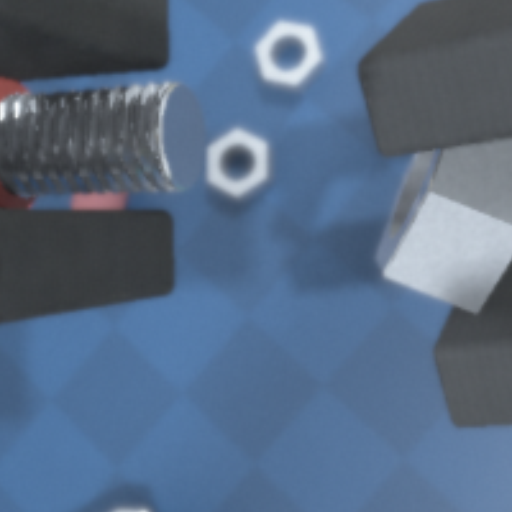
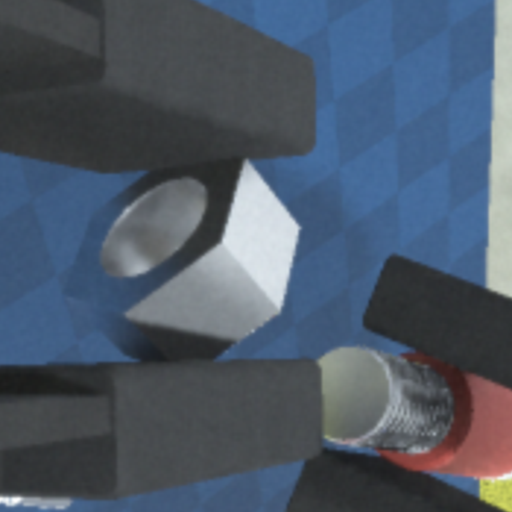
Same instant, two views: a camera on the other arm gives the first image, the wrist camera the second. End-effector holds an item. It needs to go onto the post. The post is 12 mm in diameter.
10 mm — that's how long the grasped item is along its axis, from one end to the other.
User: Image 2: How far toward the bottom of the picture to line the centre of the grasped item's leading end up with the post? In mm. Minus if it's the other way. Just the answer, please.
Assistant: 6
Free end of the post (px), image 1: [185, 136]
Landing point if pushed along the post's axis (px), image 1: [214, 189]
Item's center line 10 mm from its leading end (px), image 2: [154, 228]
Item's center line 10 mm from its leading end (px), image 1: [503, 219]
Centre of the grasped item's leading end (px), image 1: [413, 182]

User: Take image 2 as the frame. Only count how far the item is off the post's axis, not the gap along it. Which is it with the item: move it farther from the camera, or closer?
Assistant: Move it closer to the camera, 7 mm.

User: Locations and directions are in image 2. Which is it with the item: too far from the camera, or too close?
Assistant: Too far from the camera, 7 mm.
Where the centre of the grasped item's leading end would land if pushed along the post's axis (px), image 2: [312, 326]
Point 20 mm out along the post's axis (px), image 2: [263, 374]
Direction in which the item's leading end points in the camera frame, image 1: [-0.93, -0.38, 0.01]

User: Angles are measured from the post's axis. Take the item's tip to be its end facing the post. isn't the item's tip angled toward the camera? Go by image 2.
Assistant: yes

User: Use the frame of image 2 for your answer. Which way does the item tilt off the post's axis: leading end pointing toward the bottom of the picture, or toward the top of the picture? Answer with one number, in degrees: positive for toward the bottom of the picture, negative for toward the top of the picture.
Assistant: 26
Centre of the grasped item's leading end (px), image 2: [212, 293]
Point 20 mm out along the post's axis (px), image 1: [368, 125]
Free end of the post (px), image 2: [346, 393]

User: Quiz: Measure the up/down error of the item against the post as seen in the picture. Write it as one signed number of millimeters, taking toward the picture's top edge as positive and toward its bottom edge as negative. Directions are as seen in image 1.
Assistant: -6 mm

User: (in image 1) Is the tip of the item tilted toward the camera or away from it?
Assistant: toward
